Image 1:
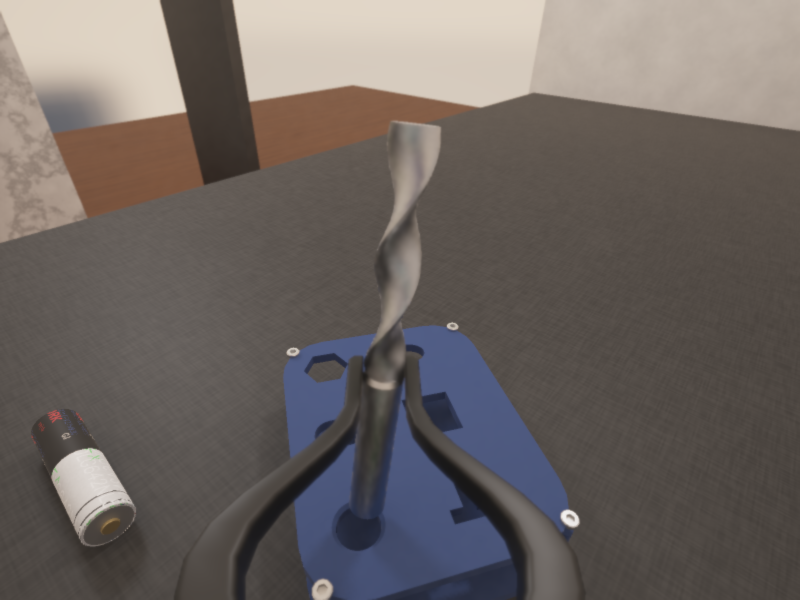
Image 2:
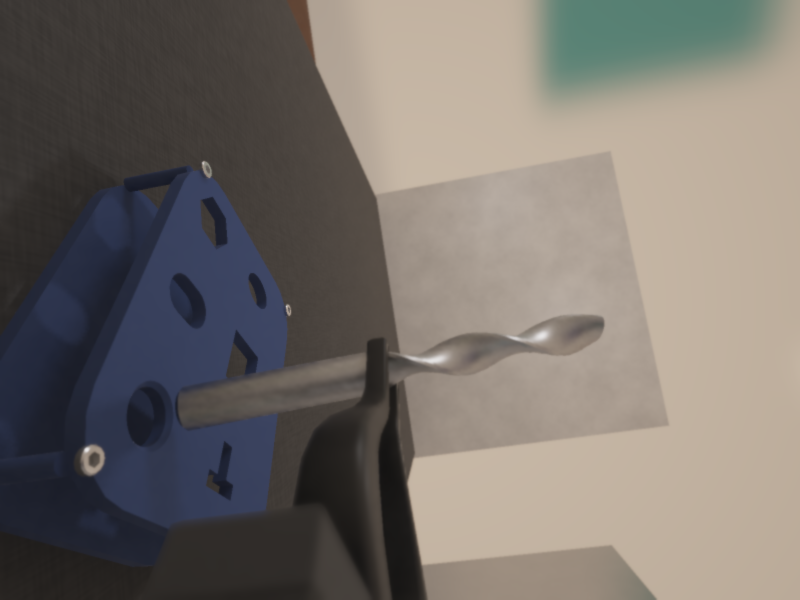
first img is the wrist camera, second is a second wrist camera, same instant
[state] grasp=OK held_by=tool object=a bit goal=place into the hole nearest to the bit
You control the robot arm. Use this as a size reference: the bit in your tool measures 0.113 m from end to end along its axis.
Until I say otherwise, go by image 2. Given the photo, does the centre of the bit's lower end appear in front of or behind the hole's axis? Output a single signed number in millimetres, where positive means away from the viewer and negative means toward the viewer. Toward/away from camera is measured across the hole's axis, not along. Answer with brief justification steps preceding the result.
Image 2: leading end at [182, 409], hole at [151, 415]
Image 1: leading end at [366, 506], hole at [358, 525]
Let g be the gap along the axis, d the offset away from image 2's camera, and s the offset downward in image 2
s ≈ -0.5 mm
In image 2 it looks 6.9 mm out along the axis: 0.81 g + 0.58 d = 6.9
In image 1 it looks 2.8 mm across the axis (right is positive): 0.78 d + 0.63 s = 2.8
Solving: g = 5.7 mm, d = 4.0 mm
=> 4.0
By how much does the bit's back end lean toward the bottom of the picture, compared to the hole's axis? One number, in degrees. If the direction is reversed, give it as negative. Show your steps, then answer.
Leading end at [182, 409]
50 mm back along its center line: [376, 371]
If it were straight, that would be at [375, 381]
The difference has a component of 9.6 px toward the top of the picture
At about 3.97 px/mm, that's 9.6 / 3.97 = 2.4 mm
Its back end leans asin(2.4 / 50) = 3° that way, so its leading end points toward the bottom of the picture
=> -3
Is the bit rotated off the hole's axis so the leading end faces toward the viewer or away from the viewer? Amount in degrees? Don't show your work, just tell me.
11 degrees toward
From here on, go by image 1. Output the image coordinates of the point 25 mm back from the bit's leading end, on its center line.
[374, 446]
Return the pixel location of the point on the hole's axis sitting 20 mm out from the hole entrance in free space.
[356, 489]
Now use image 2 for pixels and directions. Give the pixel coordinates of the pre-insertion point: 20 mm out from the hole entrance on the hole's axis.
[228, 404]
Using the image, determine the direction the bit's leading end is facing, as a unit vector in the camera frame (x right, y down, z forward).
[-0.98, 0.17, -0.11]
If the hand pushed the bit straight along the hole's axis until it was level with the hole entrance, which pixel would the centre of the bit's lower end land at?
[162, 412]
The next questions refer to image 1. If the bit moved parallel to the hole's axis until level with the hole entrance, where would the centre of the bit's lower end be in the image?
[366, 515]
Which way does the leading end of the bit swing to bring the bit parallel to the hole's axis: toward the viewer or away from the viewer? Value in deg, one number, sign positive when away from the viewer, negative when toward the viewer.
9
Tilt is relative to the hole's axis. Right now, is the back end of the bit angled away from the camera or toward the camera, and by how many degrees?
Away from the camera, 9 degrees
